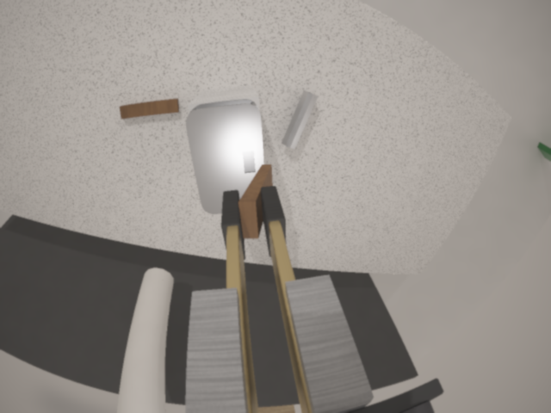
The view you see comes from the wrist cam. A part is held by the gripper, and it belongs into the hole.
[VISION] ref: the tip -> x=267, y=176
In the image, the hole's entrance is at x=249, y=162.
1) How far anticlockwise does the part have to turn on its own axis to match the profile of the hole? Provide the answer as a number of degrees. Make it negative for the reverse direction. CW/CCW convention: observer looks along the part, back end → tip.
0
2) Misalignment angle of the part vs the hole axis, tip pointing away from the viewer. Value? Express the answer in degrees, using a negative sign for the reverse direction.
14
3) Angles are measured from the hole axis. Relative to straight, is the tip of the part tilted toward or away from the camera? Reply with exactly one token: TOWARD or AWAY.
AWAY
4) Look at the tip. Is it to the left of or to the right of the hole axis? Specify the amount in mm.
Right, 14.8 mm
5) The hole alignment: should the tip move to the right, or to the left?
Left
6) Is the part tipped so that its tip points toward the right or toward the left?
Its tip points toward the right.
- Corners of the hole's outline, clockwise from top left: x=242, y=151, x=254, y=150, x=255, y=172, x=244, y=173
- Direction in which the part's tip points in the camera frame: [0.07, -0.35, 0.93]
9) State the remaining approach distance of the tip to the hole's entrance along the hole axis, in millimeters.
Can't tell exactly at this size: roughly 18 to 45 mm. A closer look would settle it.
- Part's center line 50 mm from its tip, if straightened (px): x=274, y=206
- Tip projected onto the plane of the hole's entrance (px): x=263, y=160
